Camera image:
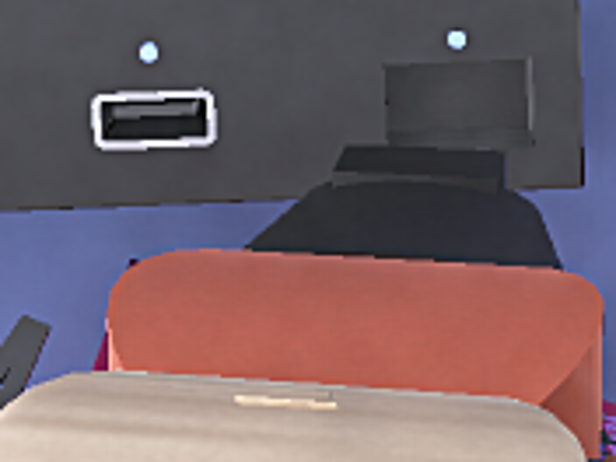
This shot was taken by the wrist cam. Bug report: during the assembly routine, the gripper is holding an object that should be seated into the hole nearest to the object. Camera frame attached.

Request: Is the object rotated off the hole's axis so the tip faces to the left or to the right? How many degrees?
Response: right, 9°
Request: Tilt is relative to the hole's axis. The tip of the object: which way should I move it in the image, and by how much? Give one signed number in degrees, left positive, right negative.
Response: 9°
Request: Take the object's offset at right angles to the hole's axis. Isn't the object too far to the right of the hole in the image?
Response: No
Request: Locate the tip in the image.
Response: [429, 182]
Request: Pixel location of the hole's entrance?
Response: [459, 106]
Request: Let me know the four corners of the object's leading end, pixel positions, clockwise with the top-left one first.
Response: [368, 144], [490, 150], [490, 221], [369, 214]
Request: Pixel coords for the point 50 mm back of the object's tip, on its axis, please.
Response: [349, 422]
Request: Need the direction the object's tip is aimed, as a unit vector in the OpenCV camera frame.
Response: [0.18, -0.20, 0.96]
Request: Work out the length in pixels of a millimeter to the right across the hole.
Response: 8.7
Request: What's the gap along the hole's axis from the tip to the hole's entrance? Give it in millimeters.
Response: 23.8 mm
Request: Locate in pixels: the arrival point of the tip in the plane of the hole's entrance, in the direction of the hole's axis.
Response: [421, 110]
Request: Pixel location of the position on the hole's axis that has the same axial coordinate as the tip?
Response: [472, 178]
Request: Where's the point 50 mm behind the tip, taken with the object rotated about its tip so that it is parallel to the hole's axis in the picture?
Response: [453, 422]
